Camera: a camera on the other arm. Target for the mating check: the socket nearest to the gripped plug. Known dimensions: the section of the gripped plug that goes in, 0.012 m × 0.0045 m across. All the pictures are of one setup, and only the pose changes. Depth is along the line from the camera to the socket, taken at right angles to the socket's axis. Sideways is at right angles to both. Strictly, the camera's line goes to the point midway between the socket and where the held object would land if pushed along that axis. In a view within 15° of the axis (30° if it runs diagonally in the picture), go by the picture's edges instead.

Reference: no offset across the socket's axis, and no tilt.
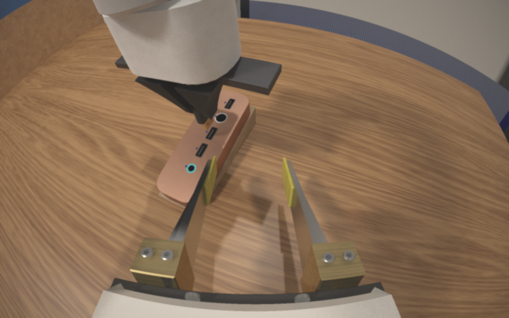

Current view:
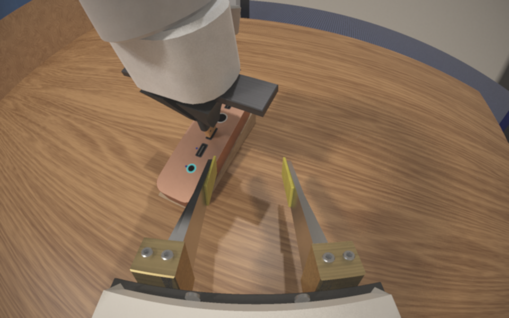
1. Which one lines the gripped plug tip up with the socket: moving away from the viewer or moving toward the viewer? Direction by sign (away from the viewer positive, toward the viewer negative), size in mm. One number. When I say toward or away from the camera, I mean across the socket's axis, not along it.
0

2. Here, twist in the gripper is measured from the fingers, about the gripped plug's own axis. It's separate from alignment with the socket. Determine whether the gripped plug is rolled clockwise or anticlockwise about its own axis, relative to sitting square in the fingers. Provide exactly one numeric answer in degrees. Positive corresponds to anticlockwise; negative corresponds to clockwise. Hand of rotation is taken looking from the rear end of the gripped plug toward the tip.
4

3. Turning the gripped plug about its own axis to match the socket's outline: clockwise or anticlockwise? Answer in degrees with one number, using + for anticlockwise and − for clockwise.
0

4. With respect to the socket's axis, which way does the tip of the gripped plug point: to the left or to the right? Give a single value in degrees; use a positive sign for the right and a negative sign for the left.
0

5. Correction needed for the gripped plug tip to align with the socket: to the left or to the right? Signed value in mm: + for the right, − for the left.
0

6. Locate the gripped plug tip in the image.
[211, 131]

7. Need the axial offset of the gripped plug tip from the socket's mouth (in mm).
2
